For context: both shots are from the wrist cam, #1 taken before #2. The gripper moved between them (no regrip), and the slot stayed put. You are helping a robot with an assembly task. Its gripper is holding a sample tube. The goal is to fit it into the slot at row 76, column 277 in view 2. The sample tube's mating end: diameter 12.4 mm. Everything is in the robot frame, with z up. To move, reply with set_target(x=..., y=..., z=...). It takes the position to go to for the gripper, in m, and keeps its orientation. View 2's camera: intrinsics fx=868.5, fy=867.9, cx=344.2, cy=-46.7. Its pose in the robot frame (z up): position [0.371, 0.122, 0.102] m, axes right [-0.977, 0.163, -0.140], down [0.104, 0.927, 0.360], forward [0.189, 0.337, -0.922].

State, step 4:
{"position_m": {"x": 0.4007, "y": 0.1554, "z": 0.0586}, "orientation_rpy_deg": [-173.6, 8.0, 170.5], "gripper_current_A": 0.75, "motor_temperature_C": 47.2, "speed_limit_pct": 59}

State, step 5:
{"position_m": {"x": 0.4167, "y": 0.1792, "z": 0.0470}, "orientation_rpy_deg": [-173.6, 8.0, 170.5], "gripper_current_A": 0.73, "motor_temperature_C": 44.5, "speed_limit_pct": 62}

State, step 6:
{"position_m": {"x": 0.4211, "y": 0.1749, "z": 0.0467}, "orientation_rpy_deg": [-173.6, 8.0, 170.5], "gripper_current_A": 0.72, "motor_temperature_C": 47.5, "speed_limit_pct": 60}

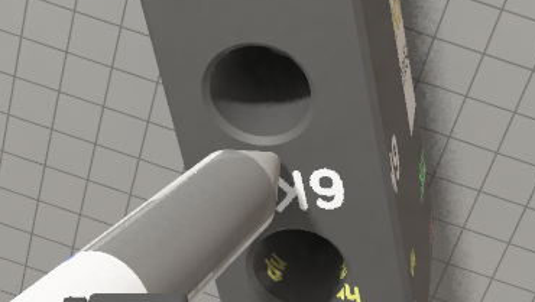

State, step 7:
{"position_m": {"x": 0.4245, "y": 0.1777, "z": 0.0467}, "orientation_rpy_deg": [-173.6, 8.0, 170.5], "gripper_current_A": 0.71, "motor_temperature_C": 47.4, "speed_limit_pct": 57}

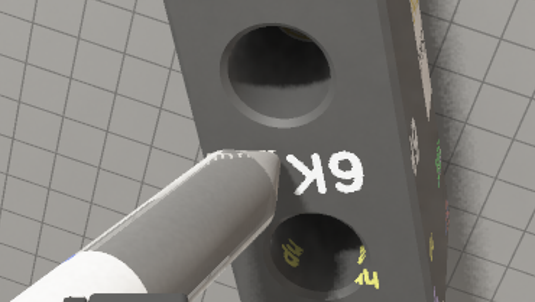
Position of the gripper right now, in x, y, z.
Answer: {"x": 0.4245, "y": 0.1777, "z": 0.0467}

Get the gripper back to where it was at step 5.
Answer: set_target(x=0.4167, y=0.1792, z=0.0470)

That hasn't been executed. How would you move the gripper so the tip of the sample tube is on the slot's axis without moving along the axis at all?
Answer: set_target(x=0.4214, y=0.1648, z=0.0467)
